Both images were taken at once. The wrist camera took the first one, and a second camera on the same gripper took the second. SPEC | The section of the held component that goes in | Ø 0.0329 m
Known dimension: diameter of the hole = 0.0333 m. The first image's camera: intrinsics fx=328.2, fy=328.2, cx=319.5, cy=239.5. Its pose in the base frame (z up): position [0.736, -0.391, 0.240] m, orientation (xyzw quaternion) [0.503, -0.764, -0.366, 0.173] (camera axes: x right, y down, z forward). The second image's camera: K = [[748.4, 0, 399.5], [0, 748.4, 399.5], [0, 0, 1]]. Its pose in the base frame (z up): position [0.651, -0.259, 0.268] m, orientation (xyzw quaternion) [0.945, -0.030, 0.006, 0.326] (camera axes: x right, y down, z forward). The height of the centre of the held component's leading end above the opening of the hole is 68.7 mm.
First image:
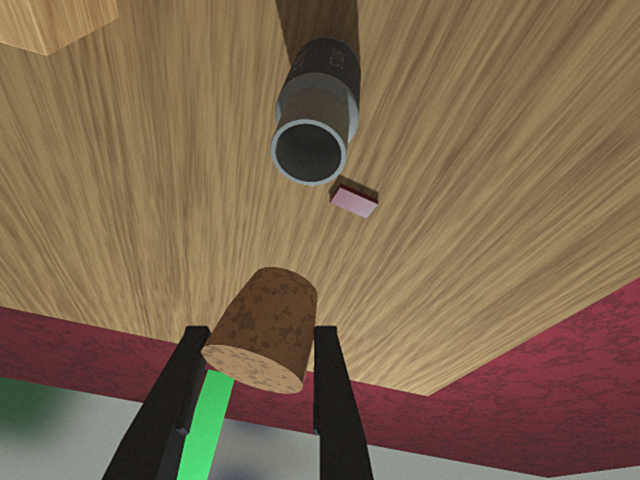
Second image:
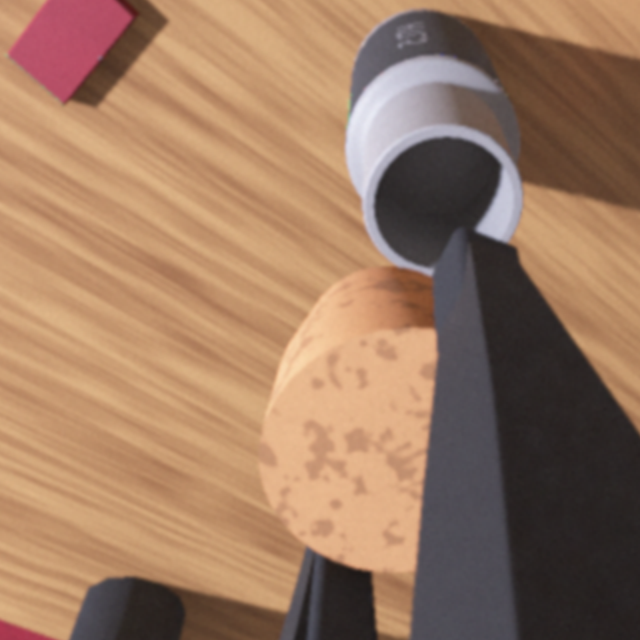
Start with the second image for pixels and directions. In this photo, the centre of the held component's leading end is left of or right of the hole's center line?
left

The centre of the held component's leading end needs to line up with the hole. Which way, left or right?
right

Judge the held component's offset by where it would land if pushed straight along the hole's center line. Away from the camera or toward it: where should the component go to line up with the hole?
Away from it

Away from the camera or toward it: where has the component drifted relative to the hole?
Toward it
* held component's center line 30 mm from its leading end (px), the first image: [255, 362]
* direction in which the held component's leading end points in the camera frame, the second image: [-0.08, -0.48, 0.87]
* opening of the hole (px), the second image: [443, 206]
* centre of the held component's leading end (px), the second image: [388, 346]
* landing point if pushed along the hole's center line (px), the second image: [382, 180]
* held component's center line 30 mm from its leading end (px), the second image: [403, 447]
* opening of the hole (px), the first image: [308, 155]
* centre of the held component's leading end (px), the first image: [285, 288]

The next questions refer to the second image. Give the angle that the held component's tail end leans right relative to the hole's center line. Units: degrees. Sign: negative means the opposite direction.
+4
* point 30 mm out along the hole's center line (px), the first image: [299, 193]
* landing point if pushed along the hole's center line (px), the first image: [307, 180]

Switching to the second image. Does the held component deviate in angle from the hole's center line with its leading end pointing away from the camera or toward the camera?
away
